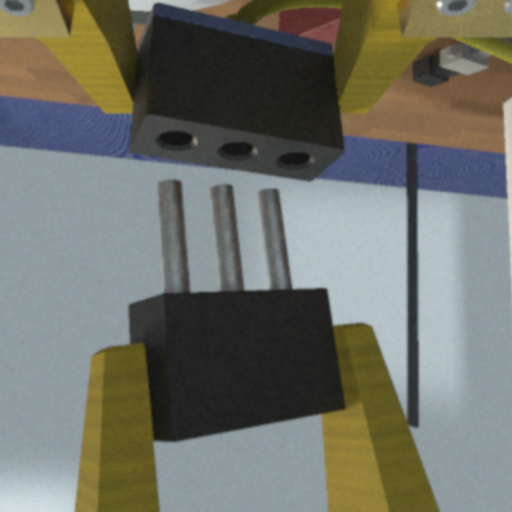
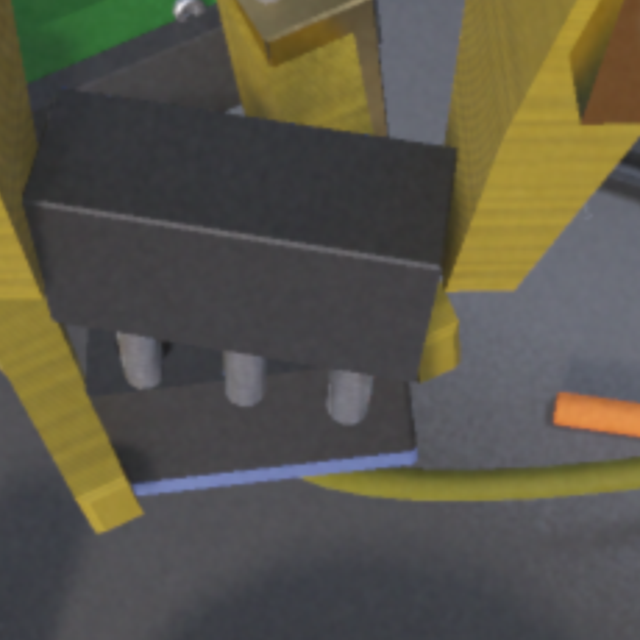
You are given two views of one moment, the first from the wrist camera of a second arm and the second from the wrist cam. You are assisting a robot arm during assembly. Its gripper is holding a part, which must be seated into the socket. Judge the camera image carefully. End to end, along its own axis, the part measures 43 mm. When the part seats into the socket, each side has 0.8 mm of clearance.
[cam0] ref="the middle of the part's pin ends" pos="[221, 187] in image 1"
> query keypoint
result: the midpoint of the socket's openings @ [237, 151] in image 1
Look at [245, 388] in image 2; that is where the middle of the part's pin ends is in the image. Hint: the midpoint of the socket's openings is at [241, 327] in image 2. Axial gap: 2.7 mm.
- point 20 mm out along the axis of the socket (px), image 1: [239, 253]
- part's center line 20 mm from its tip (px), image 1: [232, 289]
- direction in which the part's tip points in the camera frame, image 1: [-0.11, -0.93, 0.36]
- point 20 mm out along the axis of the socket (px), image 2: [211, 224]
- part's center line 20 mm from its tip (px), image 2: [243, 303]
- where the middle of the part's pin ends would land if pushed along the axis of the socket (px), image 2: [249, 400]
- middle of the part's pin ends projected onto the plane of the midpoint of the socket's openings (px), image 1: [221, 175]
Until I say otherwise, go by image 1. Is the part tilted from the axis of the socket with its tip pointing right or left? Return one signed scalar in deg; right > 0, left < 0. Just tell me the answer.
-6
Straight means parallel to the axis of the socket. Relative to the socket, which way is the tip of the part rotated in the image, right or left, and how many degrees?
Left, 6 degrees
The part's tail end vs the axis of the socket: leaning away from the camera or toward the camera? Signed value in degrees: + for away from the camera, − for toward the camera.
10
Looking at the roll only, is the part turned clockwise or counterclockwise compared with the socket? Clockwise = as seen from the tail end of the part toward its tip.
clockwise
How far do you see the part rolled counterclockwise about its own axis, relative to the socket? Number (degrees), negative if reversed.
-14
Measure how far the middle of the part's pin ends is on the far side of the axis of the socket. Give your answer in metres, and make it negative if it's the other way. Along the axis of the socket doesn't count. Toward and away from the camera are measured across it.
0.0101
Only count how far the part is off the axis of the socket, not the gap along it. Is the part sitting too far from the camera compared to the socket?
Yes
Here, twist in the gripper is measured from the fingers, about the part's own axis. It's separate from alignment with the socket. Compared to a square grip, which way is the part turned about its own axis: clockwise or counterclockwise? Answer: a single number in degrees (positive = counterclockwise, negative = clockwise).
-12
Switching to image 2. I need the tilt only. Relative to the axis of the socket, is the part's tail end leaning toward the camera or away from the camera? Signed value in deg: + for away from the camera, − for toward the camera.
-9
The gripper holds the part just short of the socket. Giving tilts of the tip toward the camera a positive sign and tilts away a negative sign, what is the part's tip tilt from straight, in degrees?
-9°
